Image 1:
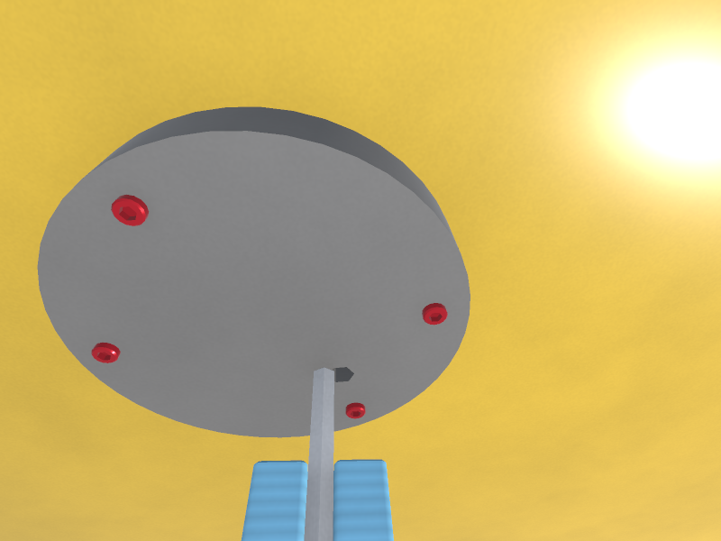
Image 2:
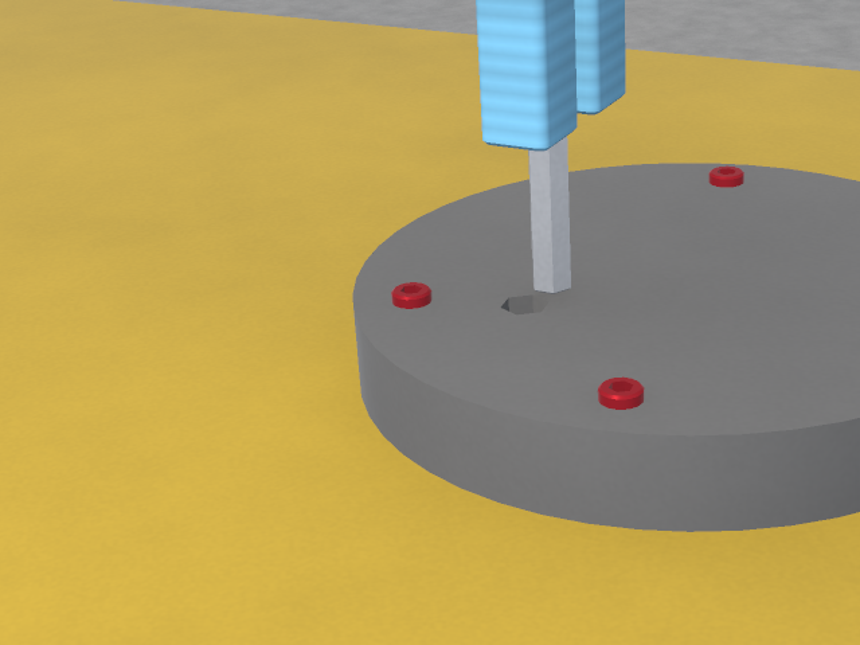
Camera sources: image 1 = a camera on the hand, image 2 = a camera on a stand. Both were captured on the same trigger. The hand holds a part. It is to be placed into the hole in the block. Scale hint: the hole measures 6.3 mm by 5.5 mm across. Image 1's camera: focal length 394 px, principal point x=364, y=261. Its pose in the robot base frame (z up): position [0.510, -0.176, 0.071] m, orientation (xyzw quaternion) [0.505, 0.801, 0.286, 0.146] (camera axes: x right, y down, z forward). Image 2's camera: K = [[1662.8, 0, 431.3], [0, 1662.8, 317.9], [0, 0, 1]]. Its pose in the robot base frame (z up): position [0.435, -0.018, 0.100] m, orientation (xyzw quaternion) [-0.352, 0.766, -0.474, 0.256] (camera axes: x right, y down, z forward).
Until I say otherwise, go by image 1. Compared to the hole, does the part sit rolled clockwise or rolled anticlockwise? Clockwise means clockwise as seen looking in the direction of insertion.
Anticlockwise

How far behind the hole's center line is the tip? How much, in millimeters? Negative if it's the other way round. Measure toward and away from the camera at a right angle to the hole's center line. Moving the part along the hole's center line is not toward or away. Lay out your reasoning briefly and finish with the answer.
Image 1: tip at x=324, y=373, hole at x=341, y=374
Image 2: tip at x=552, y=286, hole at x=524, y=304
Let g be the gap along the axis, d the offset away from image 1's camera, and s the offset to the right in image 1
s ≈ -4.1 mm
In image 1 it looks -0.4 mm out along the axis: 0.8 g + 0.6 d + 0.02 s = -0.4
In image 2 it looks 3.6 mm across the axis (right is positive): -0.9 d - 0.44 s = 3.6
Solving: g = 1.1 mm, d = -2.0 mm
So: -2.0

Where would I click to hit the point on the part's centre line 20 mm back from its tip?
x=321, y=459

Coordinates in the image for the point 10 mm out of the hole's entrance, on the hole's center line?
x=341, y=412

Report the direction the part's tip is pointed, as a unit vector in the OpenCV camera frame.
[-0.06, -0.61, 0.79]

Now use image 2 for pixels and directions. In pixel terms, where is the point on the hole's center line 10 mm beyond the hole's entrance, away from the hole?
x=521, y=231

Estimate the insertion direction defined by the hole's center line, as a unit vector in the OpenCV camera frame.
[0.06, 0.91, 0.42]

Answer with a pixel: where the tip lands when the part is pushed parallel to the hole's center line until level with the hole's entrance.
x=552, y=294

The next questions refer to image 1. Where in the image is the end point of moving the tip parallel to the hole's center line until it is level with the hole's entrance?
x=324, y=369
